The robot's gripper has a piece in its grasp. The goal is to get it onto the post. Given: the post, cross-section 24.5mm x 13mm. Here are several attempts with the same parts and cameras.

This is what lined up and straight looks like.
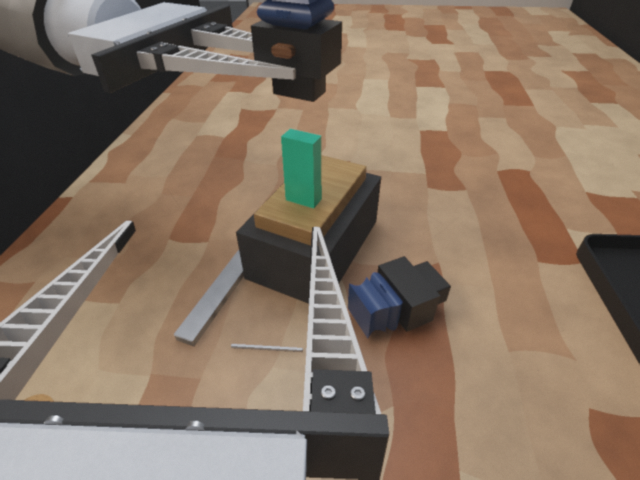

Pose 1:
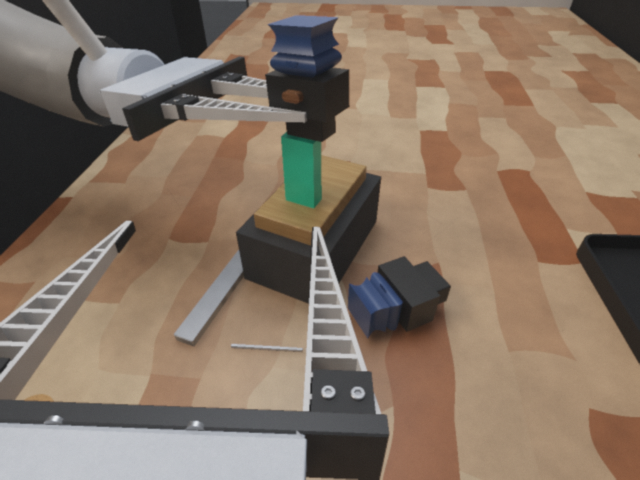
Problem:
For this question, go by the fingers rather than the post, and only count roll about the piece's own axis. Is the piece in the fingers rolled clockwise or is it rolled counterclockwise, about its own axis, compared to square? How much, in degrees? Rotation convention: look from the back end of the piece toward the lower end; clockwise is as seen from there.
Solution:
7° clockwise

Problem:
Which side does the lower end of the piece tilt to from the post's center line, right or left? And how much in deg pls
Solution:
3° right

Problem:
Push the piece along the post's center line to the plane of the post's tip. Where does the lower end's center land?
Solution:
(311, 135)

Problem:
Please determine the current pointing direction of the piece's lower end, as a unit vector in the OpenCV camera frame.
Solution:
[0.06, 0.79, 0.61]

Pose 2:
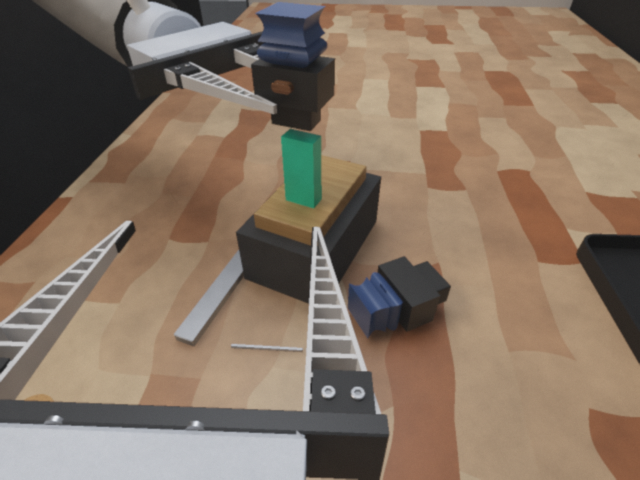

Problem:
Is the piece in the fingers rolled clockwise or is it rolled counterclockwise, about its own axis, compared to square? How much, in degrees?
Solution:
23° counterclockwise

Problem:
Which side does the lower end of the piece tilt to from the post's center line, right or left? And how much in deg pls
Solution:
0°

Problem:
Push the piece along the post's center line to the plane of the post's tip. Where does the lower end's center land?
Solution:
(296, 131)

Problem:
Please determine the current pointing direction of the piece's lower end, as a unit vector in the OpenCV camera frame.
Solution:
[0.01, 0.74, 0.67]

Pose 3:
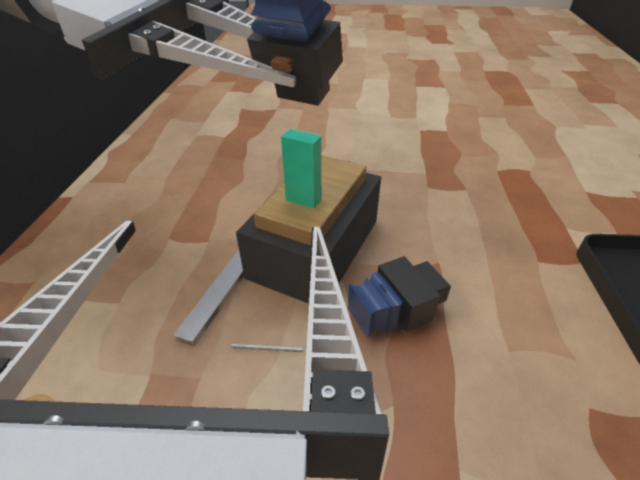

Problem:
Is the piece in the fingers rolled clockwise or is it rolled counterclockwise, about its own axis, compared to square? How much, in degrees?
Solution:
1° counterclockwise

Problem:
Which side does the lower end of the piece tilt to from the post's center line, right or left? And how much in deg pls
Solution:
7° right

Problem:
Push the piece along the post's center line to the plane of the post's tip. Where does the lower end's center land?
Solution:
(305, 136)

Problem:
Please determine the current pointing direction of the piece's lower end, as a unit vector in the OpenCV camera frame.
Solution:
[0.12, 0.57, 0.81]

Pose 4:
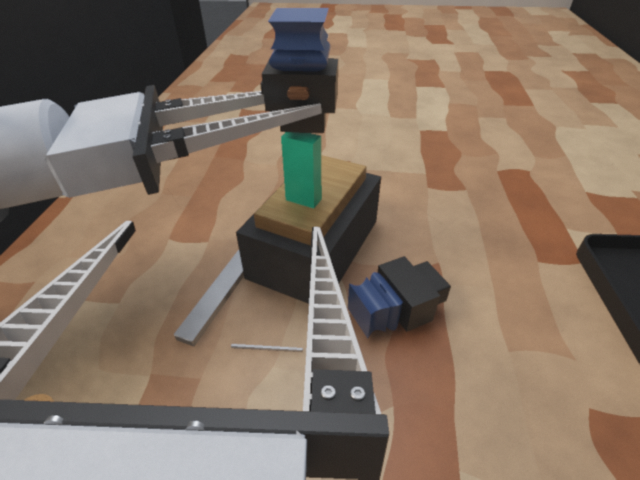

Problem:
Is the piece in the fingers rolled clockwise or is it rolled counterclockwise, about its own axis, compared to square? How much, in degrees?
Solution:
22° clockwise

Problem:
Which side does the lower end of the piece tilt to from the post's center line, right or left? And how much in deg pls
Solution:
0°

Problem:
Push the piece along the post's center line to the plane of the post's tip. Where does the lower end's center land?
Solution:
(303, 134)

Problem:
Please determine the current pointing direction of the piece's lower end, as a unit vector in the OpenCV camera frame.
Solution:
[0.02, 0.74, 0.67]

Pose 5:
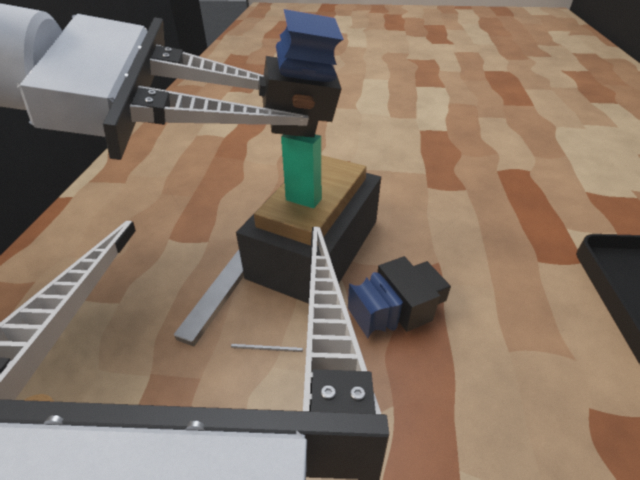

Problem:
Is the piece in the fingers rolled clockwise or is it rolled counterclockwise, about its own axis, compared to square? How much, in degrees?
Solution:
4° counterclockwise

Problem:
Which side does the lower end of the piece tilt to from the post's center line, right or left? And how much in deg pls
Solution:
13° left

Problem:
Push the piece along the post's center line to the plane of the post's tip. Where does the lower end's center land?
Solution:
(292, 133)

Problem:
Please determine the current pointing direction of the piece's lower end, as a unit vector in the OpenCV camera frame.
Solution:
[-0.21, 0.65, 0.73]

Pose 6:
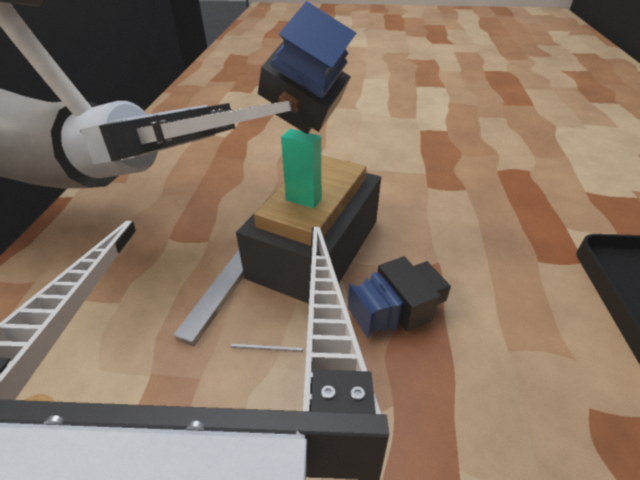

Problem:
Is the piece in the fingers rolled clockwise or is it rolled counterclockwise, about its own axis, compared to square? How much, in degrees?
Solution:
11° counterclockwise

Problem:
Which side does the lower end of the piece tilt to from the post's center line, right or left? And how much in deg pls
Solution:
12° left

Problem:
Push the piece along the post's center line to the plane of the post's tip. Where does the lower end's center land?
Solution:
(295, 134)

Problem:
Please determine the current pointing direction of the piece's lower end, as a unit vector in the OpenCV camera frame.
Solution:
[-0.22, 0.31, 0.92]

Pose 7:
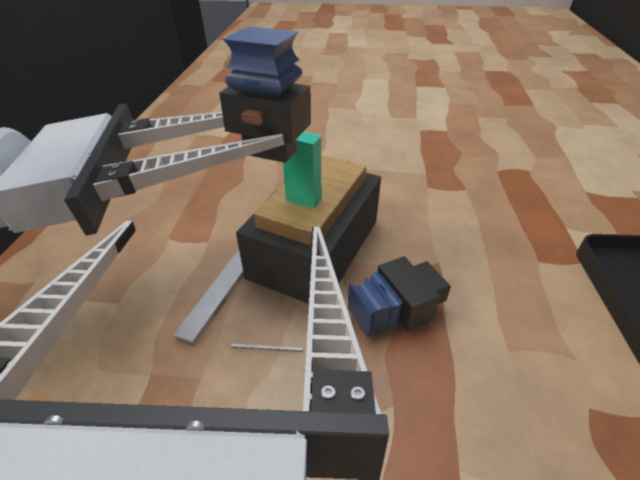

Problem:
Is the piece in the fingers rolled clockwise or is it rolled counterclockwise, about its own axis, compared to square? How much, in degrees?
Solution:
32° clockwise

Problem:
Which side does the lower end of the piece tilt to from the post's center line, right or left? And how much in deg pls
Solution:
1° left

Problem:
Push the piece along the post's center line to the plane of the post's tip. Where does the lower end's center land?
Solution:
(270, 155)

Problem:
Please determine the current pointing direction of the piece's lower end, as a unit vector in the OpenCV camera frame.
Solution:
[0.00, 0.77, 0.64]
